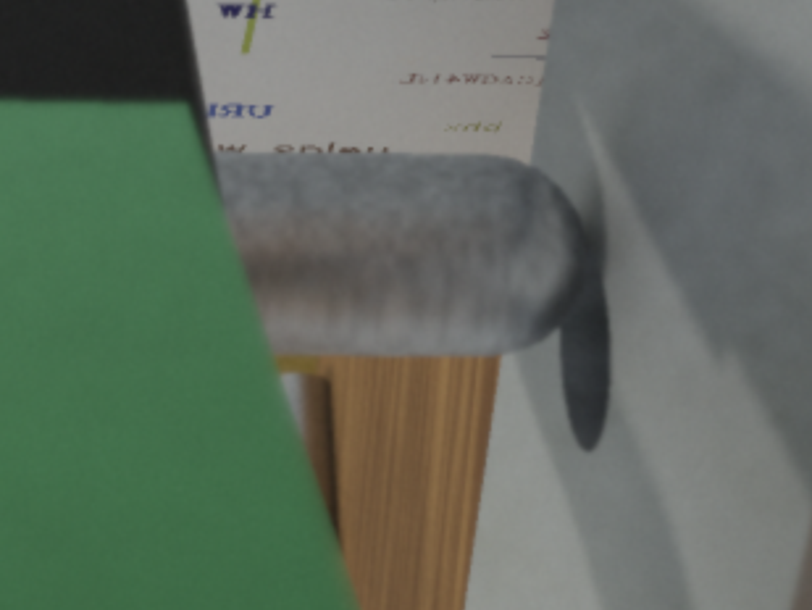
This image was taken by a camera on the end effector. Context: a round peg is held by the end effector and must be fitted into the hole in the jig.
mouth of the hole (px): [584, 347]
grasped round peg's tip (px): [583, 255]
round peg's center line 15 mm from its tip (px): [322, 253]
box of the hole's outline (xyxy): [559, 245, 611, 452]
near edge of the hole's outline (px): [611, 350]
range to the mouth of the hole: 13.9 cm
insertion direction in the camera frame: [1.00, 0.02, 0.01]
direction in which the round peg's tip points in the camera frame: [1.00, 0.01, 0.01]

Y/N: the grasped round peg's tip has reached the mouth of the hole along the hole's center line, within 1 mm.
yes
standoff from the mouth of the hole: 0 mm
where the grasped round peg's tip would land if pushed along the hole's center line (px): [586, 255]
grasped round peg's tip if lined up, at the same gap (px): [581, 347]

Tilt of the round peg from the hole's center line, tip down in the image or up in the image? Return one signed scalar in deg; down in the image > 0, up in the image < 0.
-0.5

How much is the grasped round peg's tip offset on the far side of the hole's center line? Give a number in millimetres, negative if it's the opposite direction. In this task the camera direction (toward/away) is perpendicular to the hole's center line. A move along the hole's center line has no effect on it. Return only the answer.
-1
